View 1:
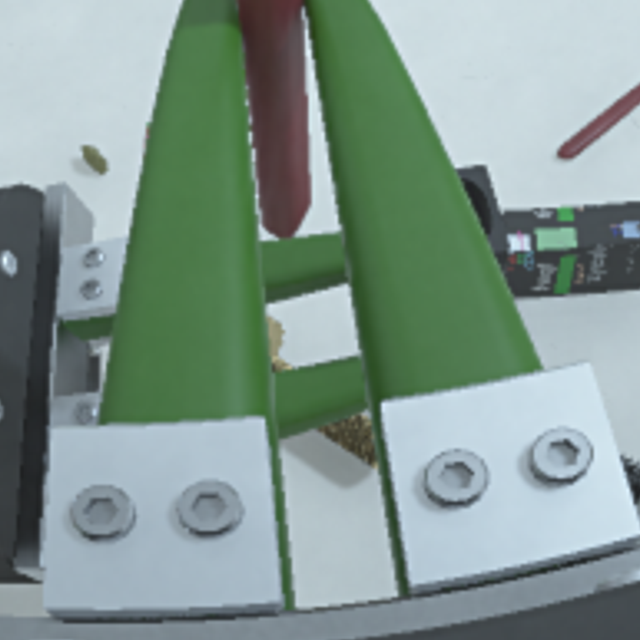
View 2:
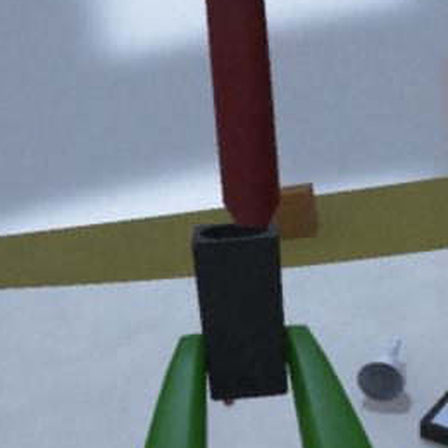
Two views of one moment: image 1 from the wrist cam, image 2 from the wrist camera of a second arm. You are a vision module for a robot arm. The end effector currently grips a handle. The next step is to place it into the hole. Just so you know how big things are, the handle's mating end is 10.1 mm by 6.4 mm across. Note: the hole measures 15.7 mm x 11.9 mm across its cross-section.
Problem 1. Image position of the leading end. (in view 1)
[287, 224]

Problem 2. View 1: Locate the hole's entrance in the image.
[454, 213]

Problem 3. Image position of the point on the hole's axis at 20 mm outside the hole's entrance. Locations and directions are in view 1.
[462, 141]

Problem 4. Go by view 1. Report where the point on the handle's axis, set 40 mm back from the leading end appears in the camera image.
[275, 55]

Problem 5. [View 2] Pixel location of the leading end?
[253, 223]

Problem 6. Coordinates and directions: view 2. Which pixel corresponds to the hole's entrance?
[234, 230]

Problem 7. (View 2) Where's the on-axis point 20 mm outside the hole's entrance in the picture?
[226, 142]

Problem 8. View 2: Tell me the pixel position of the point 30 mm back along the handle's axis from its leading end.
[238, 45]

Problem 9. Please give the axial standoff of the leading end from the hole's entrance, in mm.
8.5 mm

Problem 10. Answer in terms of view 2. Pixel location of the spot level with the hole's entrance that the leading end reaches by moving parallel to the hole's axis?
[257, 271]

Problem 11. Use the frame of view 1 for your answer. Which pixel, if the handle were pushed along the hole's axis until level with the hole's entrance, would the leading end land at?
[290, 252]

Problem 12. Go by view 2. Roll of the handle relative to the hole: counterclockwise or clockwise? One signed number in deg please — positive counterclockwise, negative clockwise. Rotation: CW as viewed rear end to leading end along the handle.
-28

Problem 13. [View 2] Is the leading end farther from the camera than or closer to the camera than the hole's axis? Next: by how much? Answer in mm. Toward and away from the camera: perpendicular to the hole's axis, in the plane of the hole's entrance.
closer, 27.7 mm

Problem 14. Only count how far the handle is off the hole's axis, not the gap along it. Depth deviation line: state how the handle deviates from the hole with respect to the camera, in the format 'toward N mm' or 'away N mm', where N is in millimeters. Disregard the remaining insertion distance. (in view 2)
toward 27.7 mm

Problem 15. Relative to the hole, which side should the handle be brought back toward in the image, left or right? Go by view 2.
Left
